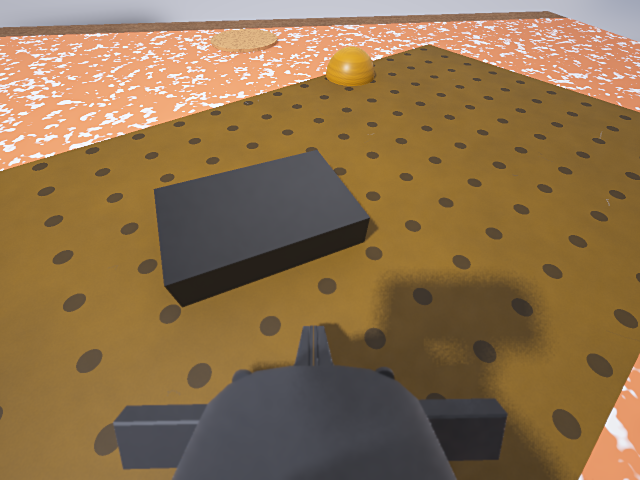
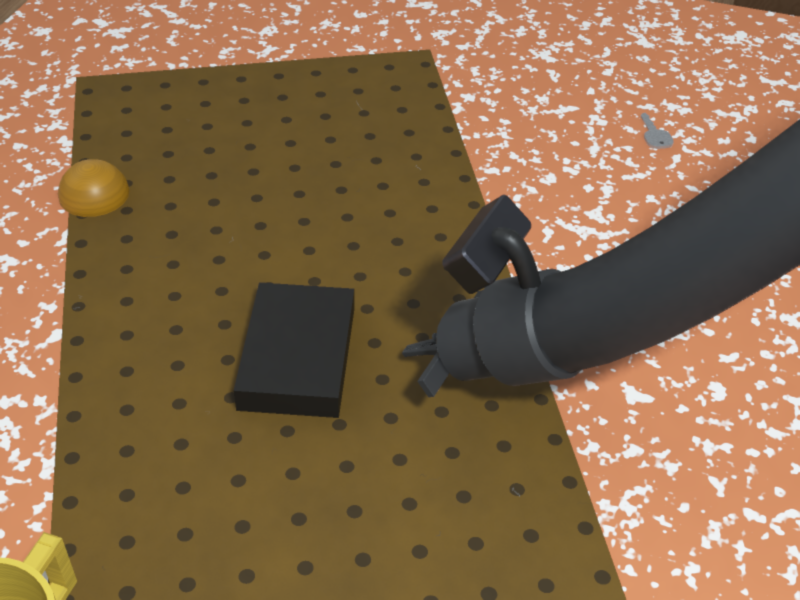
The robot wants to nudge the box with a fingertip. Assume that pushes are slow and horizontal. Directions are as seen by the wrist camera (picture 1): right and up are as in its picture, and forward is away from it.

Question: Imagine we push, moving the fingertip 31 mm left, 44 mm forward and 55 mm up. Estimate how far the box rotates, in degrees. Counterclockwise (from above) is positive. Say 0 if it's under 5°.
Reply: 0

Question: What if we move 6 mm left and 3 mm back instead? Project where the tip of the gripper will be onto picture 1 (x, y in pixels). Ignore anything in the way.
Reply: (299, 331)

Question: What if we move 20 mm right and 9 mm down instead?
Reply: (358, 349)

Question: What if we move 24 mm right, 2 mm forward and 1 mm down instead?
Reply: (366, 328)

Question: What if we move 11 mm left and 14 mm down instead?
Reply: (289, 360)

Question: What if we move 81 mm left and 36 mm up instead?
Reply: (131, 248)
